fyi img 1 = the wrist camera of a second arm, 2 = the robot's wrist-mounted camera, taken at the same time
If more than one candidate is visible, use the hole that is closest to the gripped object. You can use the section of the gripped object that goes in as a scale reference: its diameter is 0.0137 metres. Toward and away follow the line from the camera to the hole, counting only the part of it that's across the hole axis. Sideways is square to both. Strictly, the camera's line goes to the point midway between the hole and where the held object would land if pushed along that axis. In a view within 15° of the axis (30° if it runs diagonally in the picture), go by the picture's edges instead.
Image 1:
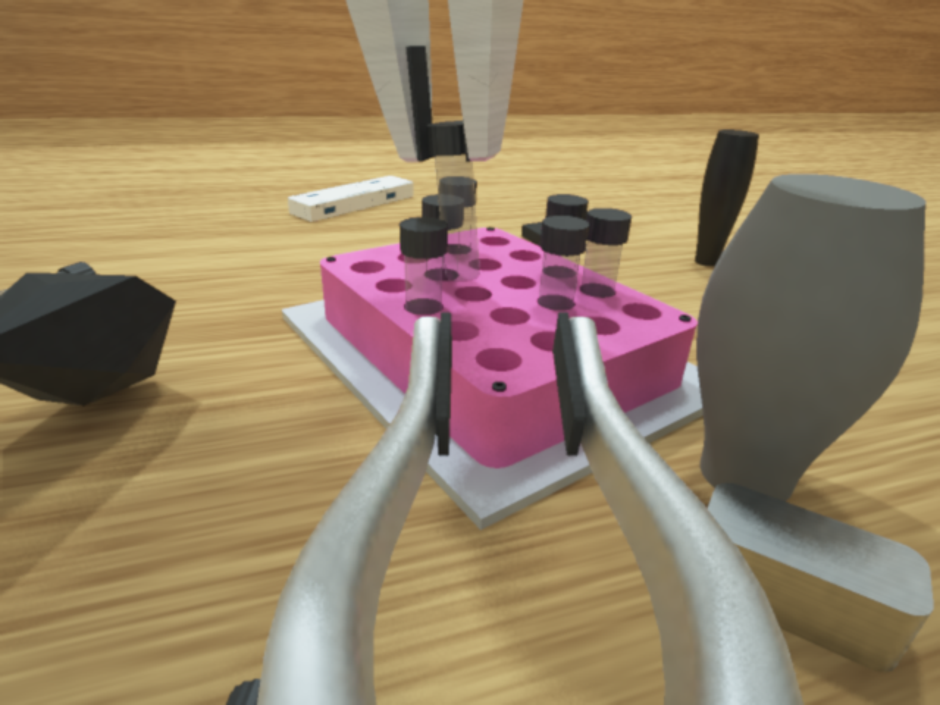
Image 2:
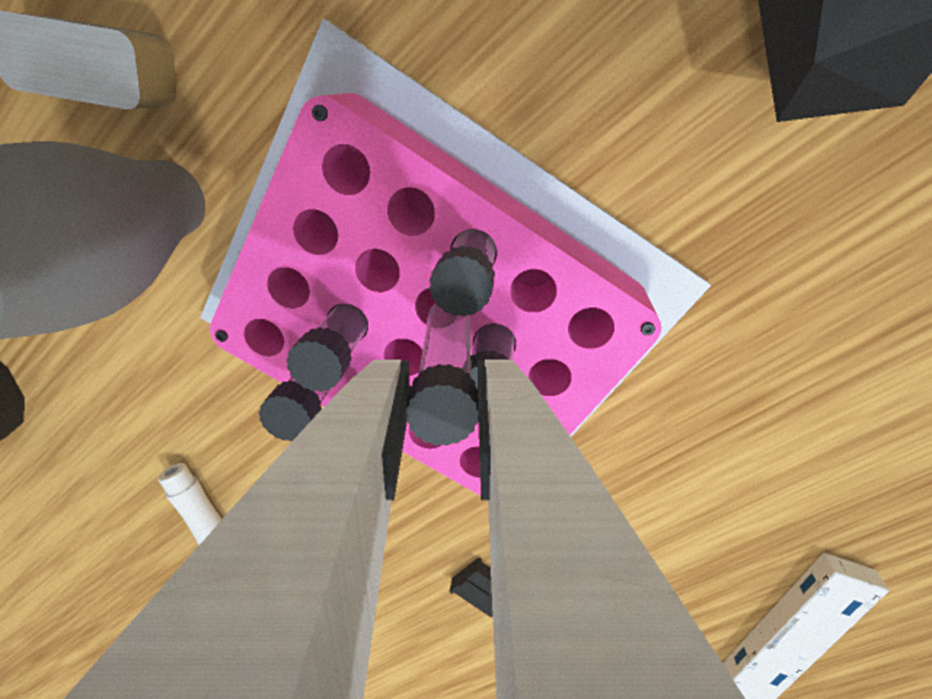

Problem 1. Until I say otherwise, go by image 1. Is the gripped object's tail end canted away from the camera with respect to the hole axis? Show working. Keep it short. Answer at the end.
If it were straight, the gripped object would be seen about 68° from end-on
It's seen about 71° from end-on
Its tail end leans 71 - 68 = 3° away from the camera, so its tip points toward the camera
Final answer: yes
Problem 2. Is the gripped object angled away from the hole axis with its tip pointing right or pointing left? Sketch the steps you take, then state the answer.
Tip at (463,276)
50 mm back along its center line: (452,144)
If it were straight, that would be at (467,145)
The difference has a component of 15.3 px left
At about 2.8 px/mm, that's 15.3 / 2.8 = 5.5 mm
Its tail end leans asin(5.5 / 50) = 6° that way, so its tip points right
Final answer: right
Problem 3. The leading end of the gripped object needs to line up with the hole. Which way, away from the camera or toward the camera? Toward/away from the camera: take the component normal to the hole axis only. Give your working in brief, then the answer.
Image 1: tip at (463,276), hole at (473,293)
Image 2: tip at (449,317), hole at (437,307)
Let g be the gap along the axis, d the offset away from image 1's camera, and s the offset to the right in image 1
s ≈ -4.4 mm
In image 1 it looks 6.5 mm out along the axis: 0.91 g + 0.41 d = 6.5
In image 2 it looks 4.8 mm across the axis (right is positive): 0.71 d - 0.7 s = 4.8
Solving: g = 6.1 mm, d = 2.4 mm
Final answer: toward
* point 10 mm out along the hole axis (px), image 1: (474,270)
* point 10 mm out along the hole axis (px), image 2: (431,319)
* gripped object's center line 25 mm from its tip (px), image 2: (446,352)
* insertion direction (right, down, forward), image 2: [0.12, -0.45, 0.89]
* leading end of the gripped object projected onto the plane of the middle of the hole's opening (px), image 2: (451,310)
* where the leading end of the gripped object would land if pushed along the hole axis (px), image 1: (462,290)
